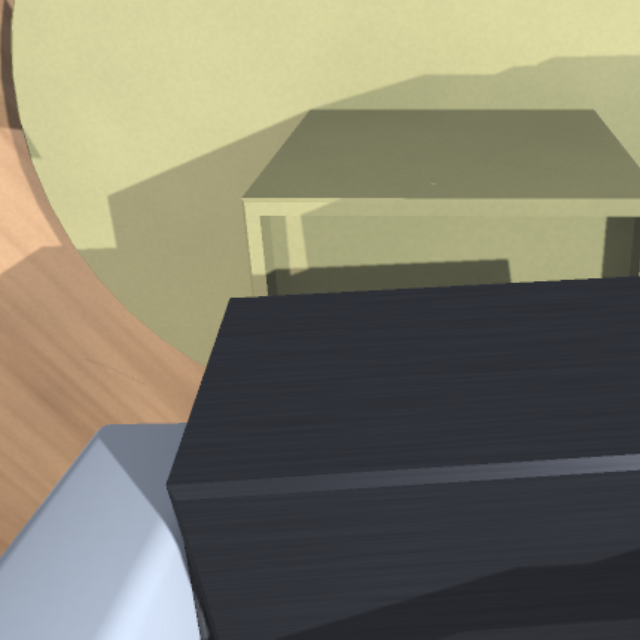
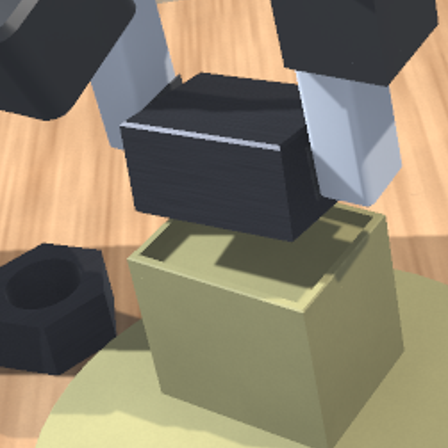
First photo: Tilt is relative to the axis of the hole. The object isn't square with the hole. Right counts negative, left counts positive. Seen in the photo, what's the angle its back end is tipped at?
-3.8°

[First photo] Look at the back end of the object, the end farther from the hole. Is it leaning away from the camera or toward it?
Away
